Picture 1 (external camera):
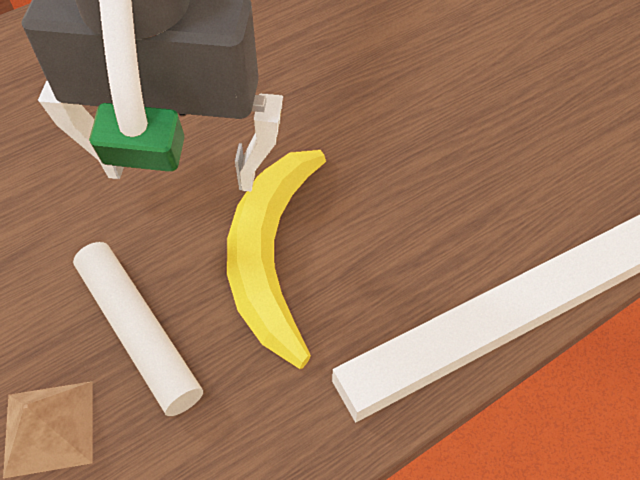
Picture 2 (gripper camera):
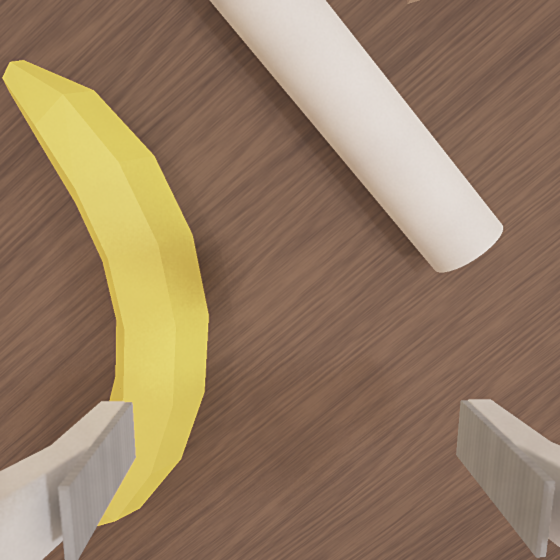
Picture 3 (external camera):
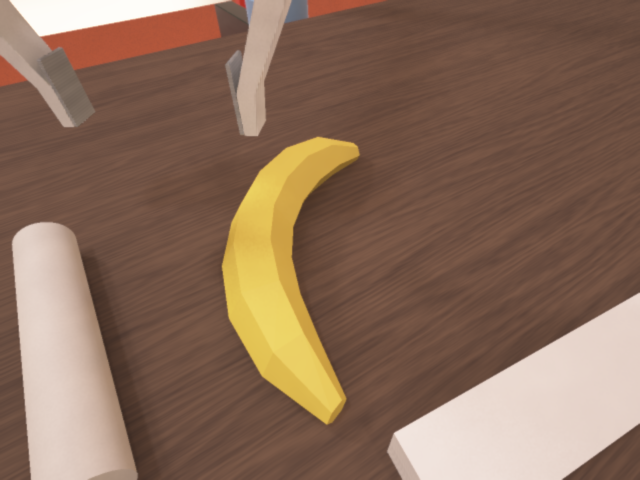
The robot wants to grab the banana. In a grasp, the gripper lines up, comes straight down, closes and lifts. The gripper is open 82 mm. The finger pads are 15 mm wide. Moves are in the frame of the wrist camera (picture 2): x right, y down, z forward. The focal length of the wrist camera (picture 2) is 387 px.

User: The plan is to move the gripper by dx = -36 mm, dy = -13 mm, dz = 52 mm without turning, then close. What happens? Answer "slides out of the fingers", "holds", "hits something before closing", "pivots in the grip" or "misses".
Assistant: holds

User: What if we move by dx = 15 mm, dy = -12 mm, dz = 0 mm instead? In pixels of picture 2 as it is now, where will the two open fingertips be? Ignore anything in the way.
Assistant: [194, 382] and [515, 380]

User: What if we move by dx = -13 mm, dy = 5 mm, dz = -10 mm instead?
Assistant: [61, 467] and [422, 464]

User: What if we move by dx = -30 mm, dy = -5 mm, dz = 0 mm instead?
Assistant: [14, 410] and [339, 408]

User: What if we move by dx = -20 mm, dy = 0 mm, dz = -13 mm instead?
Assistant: [20, 453] and [395, 450]
